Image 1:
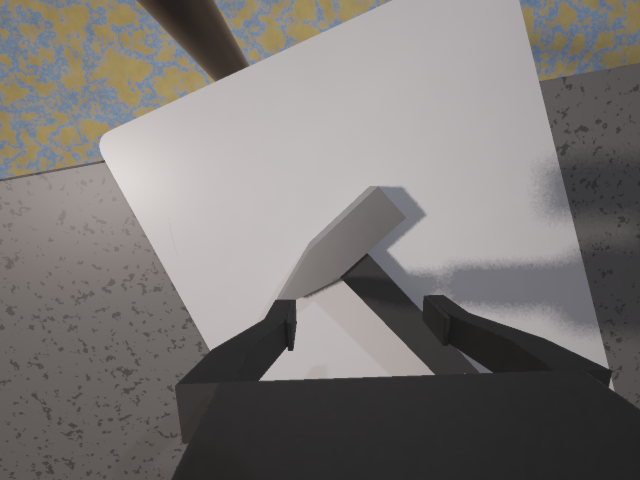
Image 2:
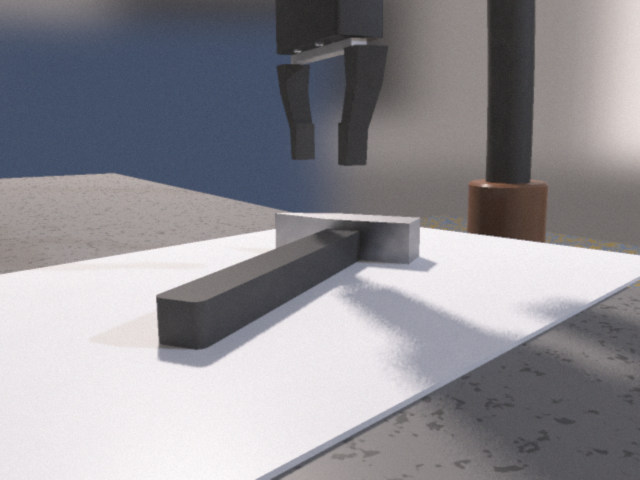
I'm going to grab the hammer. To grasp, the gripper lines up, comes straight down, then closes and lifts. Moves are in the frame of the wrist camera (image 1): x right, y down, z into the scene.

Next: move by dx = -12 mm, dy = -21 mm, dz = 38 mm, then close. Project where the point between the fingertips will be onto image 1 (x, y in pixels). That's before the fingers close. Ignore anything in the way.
(333, 261)

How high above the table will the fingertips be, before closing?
22 mm

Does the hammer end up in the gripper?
Yes.

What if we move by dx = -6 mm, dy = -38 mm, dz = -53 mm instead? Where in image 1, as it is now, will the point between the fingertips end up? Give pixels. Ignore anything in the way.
(362, 232)

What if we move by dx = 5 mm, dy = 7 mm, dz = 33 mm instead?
(360, 308)
